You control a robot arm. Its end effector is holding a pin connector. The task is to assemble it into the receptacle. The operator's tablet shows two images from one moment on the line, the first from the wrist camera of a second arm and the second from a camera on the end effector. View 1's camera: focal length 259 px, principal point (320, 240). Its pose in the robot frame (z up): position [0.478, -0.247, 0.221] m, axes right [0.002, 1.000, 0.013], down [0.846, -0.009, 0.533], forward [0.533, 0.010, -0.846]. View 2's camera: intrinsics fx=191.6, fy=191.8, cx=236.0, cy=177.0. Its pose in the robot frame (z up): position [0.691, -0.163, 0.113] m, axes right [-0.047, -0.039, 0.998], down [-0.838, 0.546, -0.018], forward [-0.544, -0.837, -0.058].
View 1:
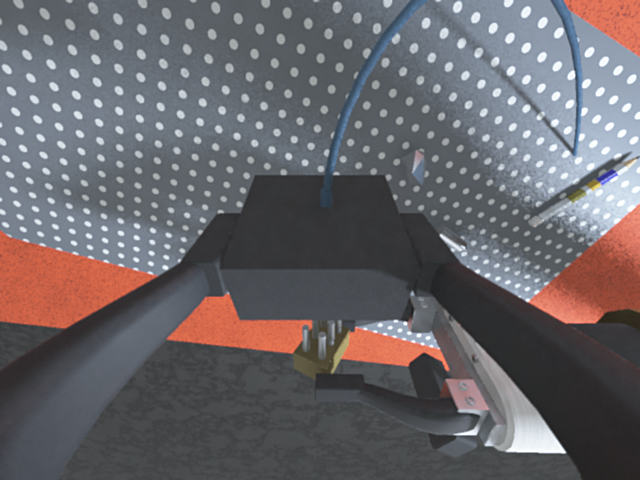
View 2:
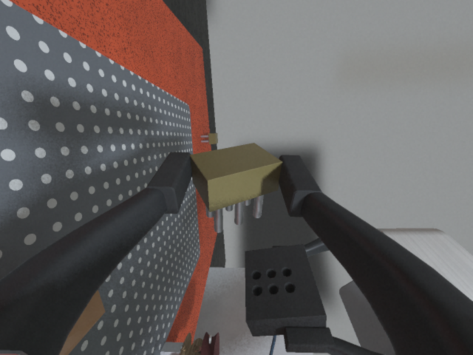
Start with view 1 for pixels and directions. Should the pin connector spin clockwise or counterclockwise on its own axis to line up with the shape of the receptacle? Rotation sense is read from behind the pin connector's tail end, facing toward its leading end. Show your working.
Across its leading end, its midline runs from (312, 314) to (333, 322)
Matched to the receptacle, that would run from (311, 318) to (334, 318)
So it's rolled about 29° counterclockwise
Answer: Clockwise
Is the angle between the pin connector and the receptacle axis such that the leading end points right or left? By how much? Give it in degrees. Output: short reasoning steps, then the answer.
Leading end at (323, 318)
30 mm back along its center line: (322, 349)
If it were straight, that would be at (322, 340)
The difference has a component of 0.2 px right
At about 1.38 px/mm, that's 0.2 / 1.38 = 0.1 mm
Its tail end leans asin(0.1 / 30) = 0° that way
Answer: 0°
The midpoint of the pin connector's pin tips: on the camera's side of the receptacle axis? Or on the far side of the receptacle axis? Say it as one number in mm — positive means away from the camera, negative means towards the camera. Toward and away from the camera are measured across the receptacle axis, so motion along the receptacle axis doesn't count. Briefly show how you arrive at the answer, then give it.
View 1: leading end at (323, 318), receptacle at (325, 255)
View 2: leading end at (233, 215), receptacle at (272, 280)
Let g be the gap along the axis, d the offset away from view 1's camera, and s the offset to the right in view 1
s ≈ -0.5 mm
In view 1 it looks 41.3 mm out along the axis: 0.7 g - 0.72 d = 41.3
In view 2 it looks -12.9 mm across the axis (right is positive): -1.0 d - 0.07 s = -12.9
Solving: g = 72.3 mm, d = 12.9 mm
Answer: 12.9
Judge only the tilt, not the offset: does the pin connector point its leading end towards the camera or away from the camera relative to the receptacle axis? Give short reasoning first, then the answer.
Leading end at (323, 318)
30 mm back along its center line: (322, 349)
If it were straight, that would be at (322, 340)
The difference has a component of 10.1 px towards the camera
At about 1.35 px/mm, that's 10.1 / 1.35 = 7.5 mm
Its tail end leans asin(7.5 / 30) = 14° that way, so its leading end points away from the camera
Answer: Away
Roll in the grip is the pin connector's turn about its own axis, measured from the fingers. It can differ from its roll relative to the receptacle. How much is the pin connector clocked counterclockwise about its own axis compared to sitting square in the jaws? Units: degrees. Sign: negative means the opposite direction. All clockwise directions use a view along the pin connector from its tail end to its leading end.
28
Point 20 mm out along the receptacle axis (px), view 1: (324, 284)
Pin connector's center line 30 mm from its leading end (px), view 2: (234, 170)
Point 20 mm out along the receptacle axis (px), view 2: (268, 265)
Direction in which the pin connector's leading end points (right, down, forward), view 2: [-0.03, 0.84, 0.54]
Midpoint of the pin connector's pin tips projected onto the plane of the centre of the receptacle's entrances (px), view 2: (255, 282)
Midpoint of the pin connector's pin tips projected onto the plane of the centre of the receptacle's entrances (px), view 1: (324, 235)
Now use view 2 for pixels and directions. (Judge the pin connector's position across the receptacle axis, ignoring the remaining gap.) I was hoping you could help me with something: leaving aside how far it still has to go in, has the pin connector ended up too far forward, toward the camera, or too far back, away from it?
back
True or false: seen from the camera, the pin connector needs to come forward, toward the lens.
True
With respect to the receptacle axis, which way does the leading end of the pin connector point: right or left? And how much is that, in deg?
Left, 14°
